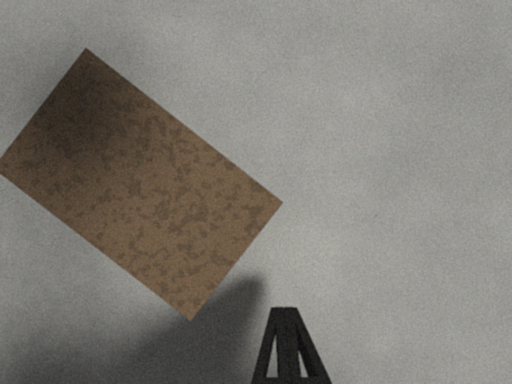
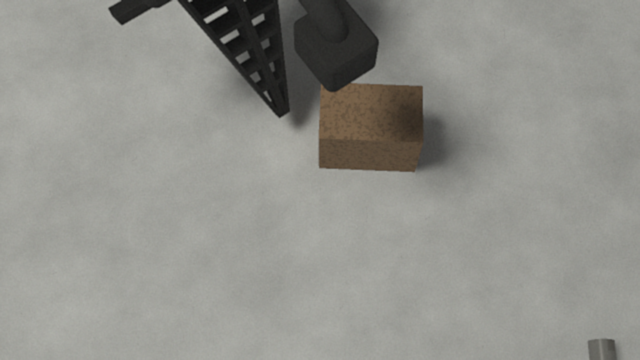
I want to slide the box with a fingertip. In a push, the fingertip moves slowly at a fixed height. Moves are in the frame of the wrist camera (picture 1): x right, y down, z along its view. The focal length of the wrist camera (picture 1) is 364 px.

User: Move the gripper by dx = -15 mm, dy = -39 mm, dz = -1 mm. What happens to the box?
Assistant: It slides, and turns counterclockwise by about 15° (seen from above).

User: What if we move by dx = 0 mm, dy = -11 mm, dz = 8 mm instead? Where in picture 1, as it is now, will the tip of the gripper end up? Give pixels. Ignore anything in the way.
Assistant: (281, 274)

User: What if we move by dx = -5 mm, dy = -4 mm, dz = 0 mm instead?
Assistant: (267, 299)

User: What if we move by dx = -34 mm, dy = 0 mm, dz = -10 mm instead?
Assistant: (175, 323)

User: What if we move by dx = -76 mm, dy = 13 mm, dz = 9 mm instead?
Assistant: (69, 340)

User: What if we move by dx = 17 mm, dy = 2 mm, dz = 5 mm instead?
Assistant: (331, 312)
